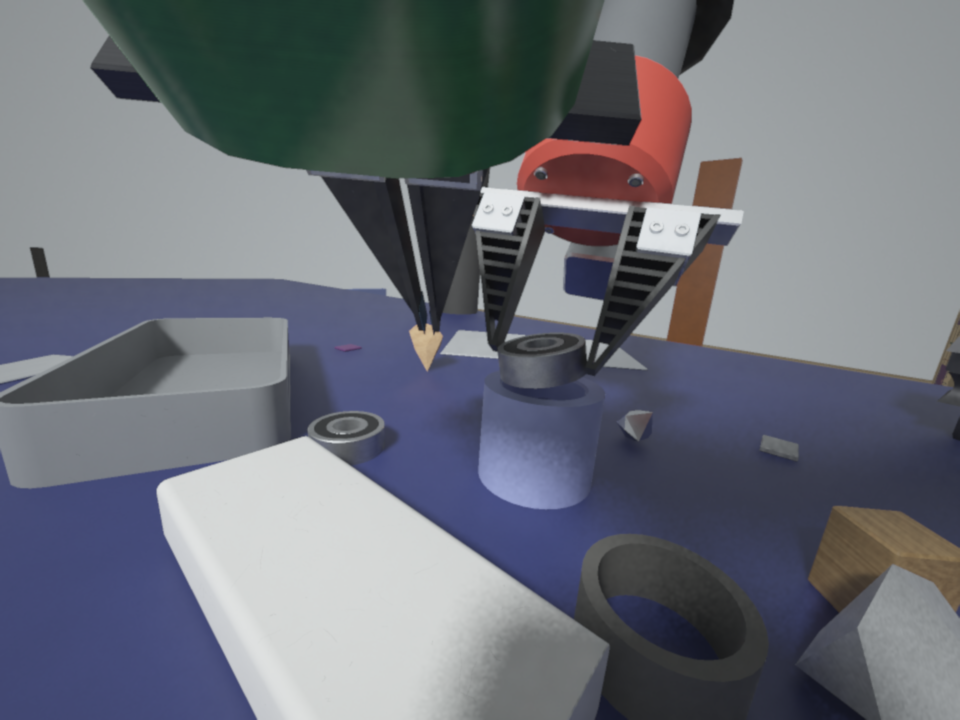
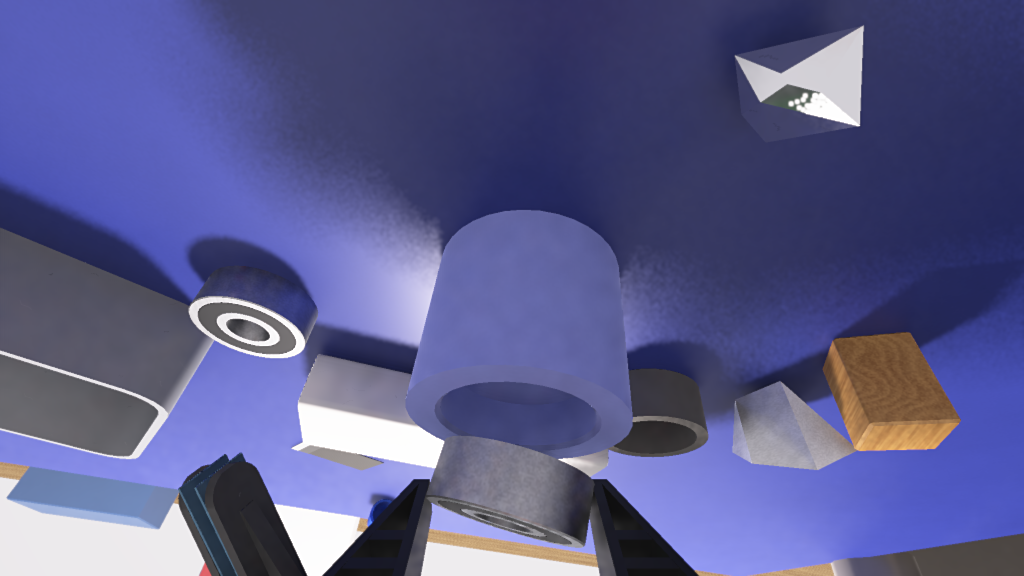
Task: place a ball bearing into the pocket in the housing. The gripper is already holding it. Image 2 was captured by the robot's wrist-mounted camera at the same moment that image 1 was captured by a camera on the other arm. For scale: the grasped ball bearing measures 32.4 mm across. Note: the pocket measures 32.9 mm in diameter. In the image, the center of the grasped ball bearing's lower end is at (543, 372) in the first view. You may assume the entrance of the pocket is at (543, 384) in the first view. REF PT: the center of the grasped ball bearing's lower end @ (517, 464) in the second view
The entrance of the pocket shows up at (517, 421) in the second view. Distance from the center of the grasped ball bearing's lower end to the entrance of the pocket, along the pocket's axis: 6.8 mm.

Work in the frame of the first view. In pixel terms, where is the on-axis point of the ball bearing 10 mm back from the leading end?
(540, 346)
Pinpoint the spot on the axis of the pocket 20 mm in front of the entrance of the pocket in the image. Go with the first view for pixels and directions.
(548, 335)
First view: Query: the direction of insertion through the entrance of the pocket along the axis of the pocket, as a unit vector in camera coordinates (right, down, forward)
[-0.06, 0.97, 0.25]
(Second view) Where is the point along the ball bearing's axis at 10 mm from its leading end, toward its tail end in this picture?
(504, 516)
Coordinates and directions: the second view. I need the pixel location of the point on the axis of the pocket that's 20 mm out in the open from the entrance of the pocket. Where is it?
(508, 528)
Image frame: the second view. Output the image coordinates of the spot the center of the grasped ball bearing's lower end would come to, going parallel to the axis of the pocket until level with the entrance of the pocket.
(519, 432)
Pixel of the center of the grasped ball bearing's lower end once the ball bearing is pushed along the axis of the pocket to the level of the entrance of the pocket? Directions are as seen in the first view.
(541, 389)
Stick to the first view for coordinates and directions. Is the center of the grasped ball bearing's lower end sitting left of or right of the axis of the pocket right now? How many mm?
Left, 0.6 mm
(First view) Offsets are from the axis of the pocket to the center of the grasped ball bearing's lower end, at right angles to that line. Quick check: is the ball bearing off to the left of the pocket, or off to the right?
It's off to the left.
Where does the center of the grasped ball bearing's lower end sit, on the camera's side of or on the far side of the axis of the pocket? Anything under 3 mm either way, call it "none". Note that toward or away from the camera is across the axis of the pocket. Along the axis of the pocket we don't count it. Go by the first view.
Camera's side
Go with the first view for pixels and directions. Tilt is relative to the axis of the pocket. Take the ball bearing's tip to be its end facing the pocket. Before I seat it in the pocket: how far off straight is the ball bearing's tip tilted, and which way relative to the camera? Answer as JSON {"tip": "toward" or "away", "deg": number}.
{"tip": "away", "deg": 4.0}
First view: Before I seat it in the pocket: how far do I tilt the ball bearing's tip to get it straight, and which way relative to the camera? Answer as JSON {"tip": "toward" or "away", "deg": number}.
{"tip": "toward", "deg": 4.0}
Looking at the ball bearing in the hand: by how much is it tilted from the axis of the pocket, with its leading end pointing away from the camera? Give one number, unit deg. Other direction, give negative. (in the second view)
-6.3
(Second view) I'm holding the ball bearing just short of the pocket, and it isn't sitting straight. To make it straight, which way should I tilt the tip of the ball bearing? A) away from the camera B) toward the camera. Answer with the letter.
A
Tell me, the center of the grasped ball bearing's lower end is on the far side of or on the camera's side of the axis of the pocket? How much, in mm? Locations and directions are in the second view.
Far side, 6.2 mm
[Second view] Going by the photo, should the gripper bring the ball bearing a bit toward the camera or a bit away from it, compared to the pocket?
A bit toward the camera, 6.2 mm.
